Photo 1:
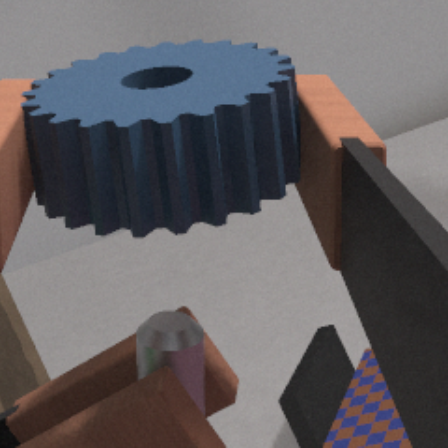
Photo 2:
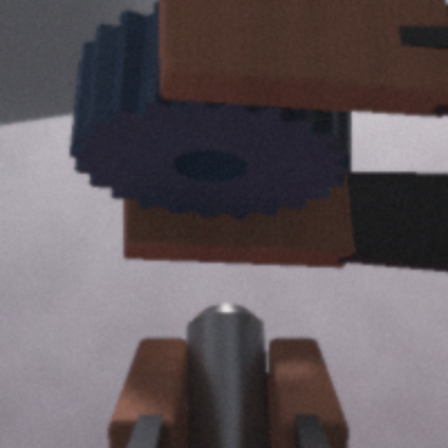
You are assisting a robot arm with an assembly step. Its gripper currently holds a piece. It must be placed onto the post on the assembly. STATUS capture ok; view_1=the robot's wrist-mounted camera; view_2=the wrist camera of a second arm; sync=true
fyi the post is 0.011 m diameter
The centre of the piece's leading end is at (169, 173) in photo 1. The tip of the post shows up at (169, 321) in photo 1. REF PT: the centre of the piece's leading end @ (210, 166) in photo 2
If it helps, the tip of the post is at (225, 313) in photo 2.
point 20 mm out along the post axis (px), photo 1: (168, 202)
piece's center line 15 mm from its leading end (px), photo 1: (157, 83)
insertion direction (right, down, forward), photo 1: [0.02, 0.99, 0.15]
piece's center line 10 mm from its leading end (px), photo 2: (213, 108)
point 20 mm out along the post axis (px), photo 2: (220, 190)
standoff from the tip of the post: 24.3 mm
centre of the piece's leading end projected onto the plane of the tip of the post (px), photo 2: (214, 314)
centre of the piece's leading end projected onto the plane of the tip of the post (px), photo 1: (171, 316)
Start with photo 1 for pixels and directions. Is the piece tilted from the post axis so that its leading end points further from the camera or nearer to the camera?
further
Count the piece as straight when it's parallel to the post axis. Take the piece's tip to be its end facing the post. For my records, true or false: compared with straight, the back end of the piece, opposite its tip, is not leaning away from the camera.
True
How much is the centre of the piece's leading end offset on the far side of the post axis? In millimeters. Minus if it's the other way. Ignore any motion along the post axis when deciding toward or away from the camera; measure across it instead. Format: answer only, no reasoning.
1.4
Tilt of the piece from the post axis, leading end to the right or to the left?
right
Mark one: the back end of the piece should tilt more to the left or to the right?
right
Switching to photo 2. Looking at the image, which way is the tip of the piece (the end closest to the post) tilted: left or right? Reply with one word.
left
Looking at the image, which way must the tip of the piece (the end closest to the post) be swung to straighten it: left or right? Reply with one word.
right
